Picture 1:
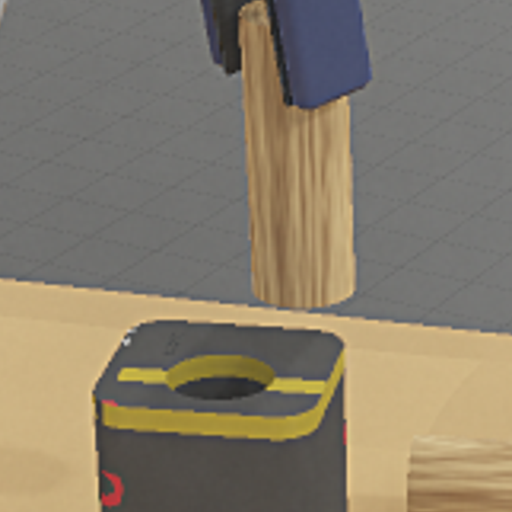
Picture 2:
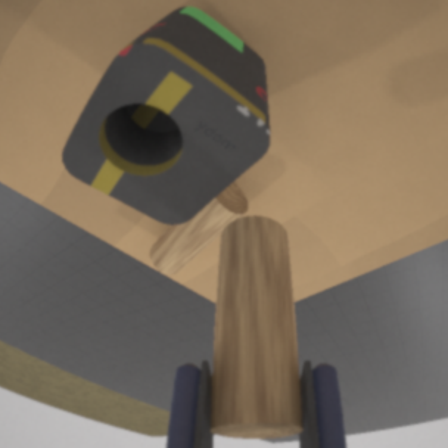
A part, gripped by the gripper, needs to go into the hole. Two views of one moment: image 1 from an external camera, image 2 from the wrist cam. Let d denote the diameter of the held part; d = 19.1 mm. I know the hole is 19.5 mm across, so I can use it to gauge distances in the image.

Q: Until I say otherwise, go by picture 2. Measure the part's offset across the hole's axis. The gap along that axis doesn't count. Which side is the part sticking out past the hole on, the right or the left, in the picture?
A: right
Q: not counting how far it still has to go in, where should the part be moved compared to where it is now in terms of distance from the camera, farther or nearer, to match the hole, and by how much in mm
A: nearer, 26.7 mm
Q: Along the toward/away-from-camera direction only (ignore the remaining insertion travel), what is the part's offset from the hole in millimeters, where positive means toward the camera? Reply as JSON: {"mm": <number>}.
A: {"mm": -26.7}
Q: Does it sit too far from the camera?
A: Yes.
